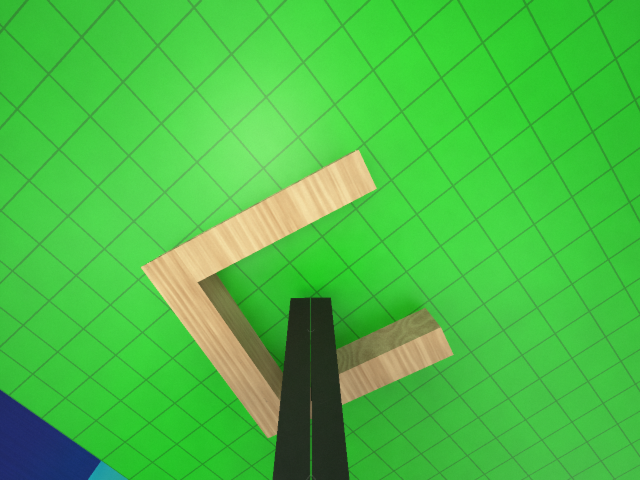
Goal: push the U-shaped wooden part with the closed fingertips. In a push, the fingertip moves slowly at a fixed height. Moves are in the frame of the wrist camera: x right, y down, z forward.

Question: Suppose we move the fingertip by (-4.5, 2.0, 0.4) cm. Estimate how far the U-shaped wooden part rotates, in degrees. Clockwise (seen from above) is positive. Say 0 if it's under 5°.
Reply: 0

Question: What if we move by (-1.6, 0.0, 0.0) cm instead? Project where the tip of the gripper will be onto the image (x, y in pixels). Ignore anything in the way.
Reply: (275, 307)

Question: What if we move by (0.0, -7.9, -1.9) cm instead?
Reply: (309, 105)

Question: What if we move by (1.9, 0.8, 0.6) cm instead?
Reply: (353, 322)

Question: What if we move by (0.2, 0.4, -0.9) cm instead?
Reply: (314, 322)
